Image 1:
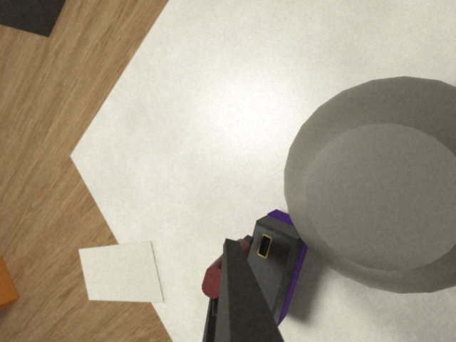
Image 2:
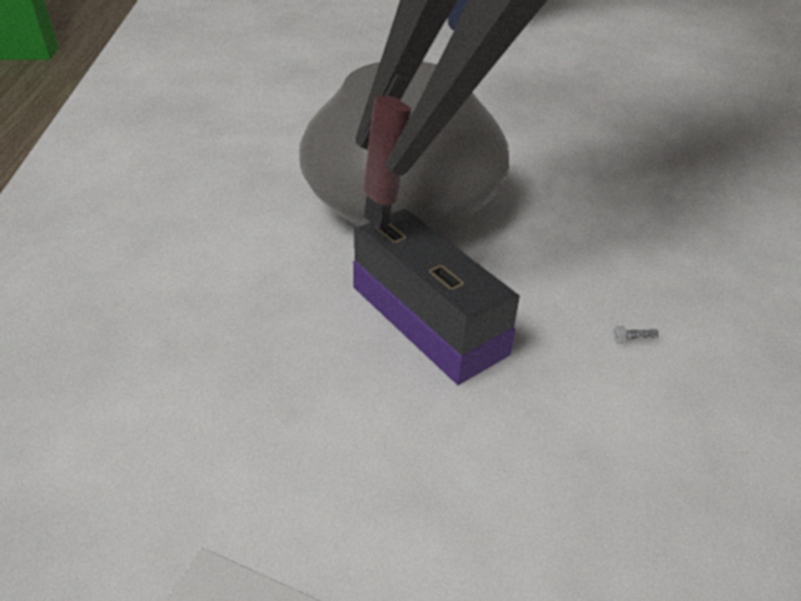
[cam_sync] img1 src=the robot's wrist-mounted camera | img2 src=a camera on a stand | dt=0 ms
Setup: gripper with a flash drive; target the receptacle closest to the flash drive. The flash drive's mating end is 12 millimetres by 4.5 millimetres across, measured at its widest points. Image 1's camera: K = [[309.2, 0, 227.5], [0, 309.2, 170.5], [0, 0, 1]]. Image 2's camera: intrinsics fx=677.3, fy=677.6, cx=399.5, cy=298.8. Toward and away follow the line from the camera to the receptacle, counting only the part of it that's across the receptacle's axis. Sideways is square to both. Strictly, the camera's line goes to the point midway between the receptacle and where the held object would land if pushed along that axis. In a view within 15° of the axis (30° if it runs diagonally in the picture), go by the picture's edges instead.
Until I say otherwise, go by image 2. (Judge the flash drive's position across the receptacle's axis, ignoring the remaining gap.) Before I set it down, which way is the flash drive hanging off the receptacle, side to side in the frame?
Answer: Left
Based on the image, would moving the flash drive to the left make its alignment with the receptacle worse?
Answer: Yes
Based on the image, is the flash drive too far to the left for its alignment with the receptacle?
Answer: Yes
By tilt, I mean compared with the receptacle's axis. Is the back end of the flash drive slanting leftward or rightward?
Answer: It slants rightward.
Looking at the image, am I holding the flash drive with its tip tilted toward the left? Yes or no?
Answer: Yes
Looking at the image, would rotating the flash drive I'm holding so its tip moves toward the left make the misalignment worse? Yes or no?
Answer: Yes
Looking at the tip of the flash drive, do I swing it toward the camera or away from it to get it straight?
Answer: Away
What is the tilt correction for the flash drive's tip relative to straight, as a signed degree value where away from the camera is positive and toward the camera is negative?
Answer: +6°
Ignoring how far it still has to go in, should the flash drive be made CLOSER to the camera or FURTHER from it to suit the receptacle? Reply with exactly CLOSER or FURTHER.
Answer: FURTHER
